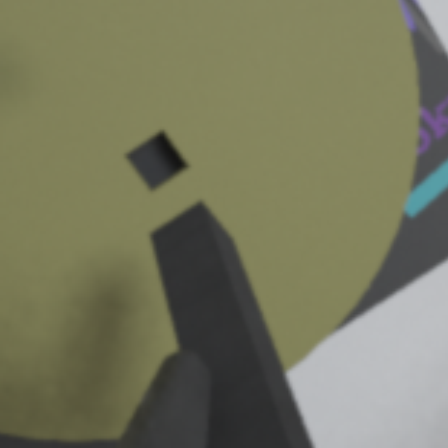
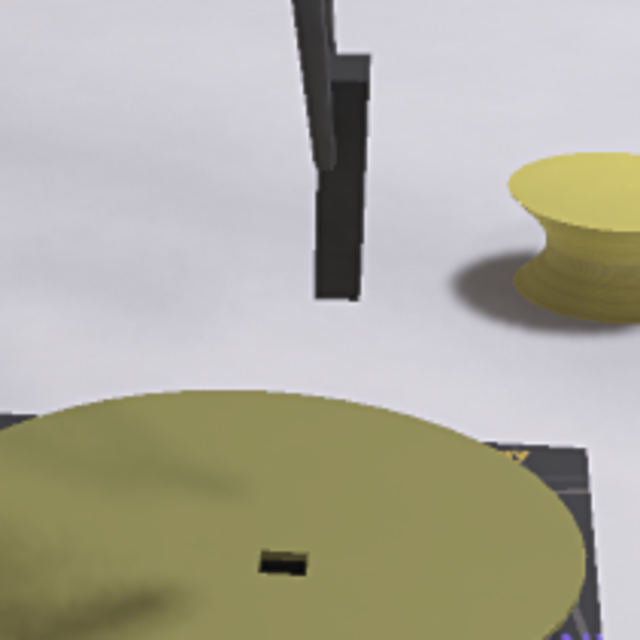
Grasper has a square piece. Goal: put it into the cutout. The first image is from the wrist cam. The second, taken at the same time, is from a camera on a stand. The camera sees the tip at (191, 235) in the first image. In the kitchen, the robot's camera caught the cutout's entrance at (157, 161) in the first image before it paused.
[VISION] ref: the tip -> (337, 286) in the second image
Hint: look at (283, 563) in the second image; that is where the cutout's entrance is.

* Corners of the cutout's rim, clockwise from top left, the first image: (123, 155), (163, 129), (190, 167), (151, 192)
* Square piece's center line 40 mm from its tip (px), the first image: (256, 436)
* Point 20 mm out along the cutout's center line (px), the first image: (156, 189)
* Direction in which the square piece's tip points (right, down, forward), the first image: [-0.26, -0.50, 0.83]
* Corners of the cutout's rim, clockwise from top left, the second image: (260, 550), (308, 553), (306, 576), (257, 573)
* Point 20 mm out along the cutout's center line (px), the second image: (287, 478)
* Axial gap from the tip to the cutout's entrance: 63 mm
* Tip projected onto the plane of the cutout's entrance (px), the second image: (321, 561)
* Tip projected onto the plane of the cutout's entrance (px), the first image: (182, 134)

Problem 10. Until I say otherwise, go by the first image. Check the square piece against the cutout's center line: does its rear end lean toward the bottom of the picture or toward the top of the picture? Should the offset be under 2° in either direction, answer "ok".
Down

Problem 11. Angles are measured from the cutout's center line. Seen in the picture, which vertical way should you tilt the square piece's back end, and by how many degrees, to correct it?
Up, 15°

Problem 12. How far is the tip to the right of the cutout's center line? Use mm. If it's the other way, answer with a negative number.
6

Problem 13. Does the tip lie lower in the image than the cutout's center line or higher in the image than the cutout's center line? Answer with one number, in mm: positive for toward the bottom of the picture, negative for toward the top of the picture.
-6

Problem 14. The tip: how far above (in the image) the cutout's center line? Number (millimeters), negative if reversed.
6

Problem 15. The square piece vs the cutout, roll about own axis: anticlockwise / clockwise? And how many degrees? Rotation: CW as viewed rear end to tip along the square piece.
0°

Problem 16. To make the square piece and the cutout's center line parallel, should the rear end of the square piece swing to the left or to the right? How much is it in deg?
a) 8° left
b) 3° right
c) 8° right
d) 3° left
a

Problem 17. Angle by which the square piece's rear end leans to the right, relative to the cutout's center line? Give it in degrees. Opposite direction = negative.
8

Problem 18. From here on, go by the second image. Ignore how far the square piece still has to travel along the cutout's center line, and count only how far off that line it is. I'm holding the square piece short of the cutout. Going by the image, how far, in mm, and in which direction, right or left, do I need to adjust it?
8 mm, left
